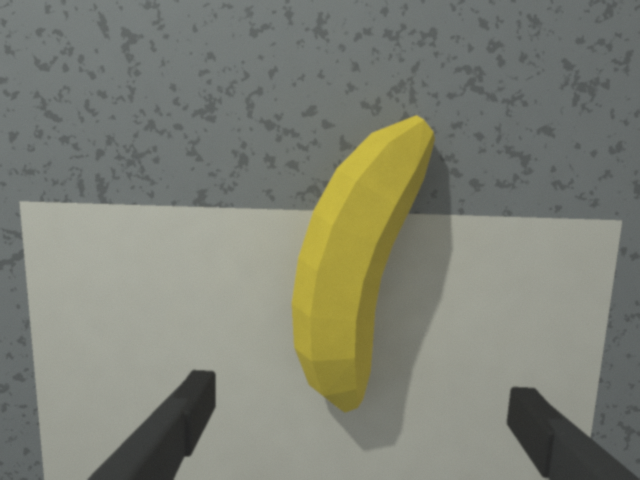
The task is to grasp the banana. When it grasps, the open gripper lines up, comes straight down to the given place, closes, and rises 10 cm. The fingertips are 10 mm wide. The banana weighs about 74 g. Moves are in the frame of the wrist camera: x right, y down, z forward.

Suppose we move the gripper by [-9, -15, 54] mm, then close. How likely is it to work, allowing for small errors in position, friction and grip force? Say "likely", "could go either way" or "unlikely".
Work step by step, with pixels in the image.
Open fingertips: [226, 309] and [428, 318]
Their height above the table: 12 mm
Way in: clear.
The fingers overlap it by 18 mm from their tips.
Width at the pads: 34 mm
Once gripped, the pads press on it head-on.
Weight: about 74 g
Center of mass: [350, 269], 19 mm horizontally from the middle of where it's gripped
The pads can hold that.
Answer: likely

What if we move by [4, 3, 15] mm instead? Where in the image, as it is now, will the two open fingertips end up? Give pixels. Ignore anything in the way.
[238, 383] and [498, 397]

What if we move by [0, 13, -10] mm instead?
[207, 448] and [523, 466]

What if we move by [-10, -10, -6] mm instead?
[175, 361] and [479, 377]

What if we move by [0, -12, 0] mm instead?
[216, 350] and [507, 365]

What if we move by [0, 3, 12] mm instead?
[225, 385] and [491, 399]

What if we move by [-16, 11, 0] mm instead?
[162, 427] and [453, 444]
